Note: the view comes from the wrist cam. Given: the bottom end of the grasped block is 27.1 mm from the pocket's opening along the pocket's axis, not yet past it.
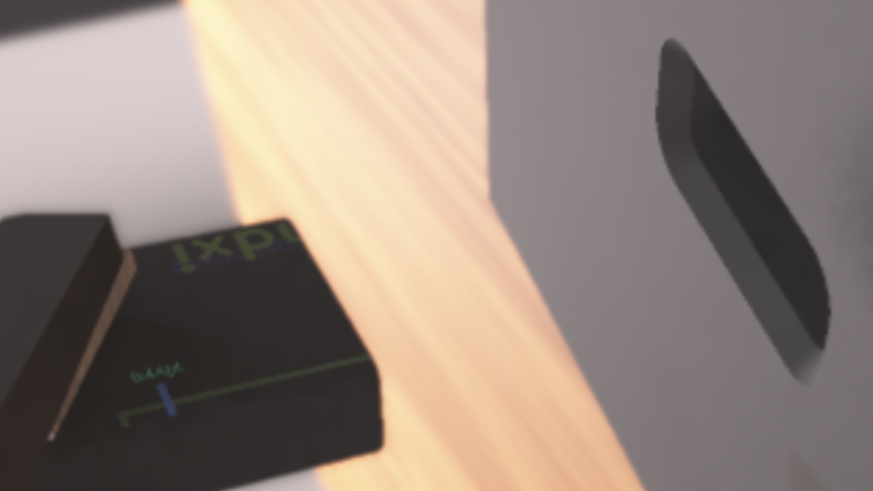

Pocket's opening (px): [737, 210]
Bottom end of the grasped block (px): [335, 329]
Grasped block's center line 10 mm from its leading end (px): [203, 359]
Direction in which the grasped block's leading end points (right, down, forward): [0.85, -0.23, 0.47]
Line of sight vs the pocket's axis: 69°
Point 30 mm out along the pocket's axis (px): [335, 325]
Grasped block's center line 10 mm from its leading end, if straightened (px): [204, 367]
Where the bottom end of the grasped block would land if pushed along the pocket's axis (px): [656, 237]
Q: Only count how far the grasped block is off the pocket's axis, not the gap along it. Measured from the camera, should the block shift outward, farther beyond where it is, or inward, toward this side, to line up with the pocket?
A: Inward
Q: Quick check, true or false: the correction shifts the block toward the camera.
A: True
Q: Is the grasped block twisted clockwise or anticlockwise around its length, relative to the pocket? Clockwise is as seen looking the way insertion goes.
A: Anticlockwise
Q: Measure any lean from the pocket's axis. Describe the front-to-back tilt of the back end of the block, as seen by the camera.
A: Leaning toward the camera
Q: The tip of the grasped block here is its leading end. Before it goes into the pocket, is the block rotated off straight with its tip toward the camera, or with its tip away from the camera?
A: It's rotated with its tip away from the camera.
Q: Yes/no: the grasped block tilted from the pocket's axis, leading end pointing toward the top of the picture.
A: No
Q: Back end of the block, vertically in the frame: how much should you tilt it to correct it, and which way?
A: 3°, down
